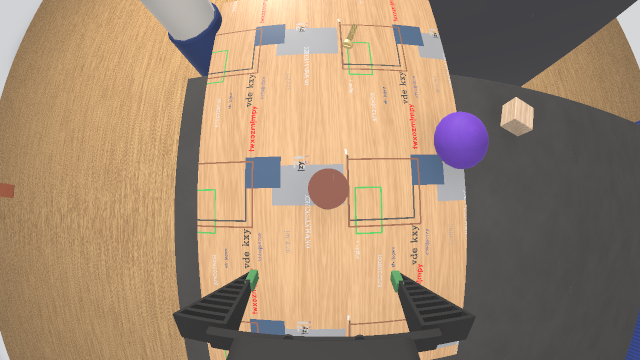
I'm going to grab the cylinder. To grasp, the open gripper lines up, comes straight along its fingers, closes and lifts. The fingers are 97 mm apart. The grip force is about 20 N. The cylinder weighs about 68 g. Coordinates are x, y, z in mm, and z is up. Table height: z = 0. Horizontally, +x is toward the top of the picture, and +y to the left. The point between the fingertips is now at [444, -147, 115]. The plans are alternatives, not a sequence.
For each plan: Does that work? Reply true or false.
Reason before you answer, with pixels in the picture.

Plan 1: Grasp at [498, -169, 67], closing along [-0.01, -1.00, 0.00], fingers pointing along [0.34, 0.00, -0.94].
Open fingertips: [295, 204] and [401, 204]
Their height above the table: 67 mm
Way in: clear.
The fingers overlap it by 13 mm from their tips.
They only catch its edge, so the first finger pushes it aside.
Answer: false

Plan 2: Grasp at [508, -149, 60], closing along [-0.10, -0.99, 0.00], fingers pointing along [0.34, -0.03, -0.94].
Open fingertips: [275, 188] and [378, 198]
Their height above the table: 60 mm
Way in: clear.
The fingers overlap it by 22 mm from their tips.
Width at the pads: 34 mm
Once gripped, the pads press on it head-on.
Weight: about 68 g
Center of mass: [327, 191]
The pads can hold that.
Answer: true

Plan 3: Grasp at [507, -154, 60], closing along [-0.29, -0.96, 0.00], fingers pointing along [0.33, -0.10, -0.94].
Open fingertips: [282, 179] and [381, 209]
Their height above the table: 60 mm
Way in: clear.
The fingers overlap it by 21 mm from their tips.
Width at the pads: 34 mm
Once gripped, the pads press on it about 5° from head-on.
Weight: about 68 g
Center of mass: [327, 191]
The pads can hold that.
Answer: true
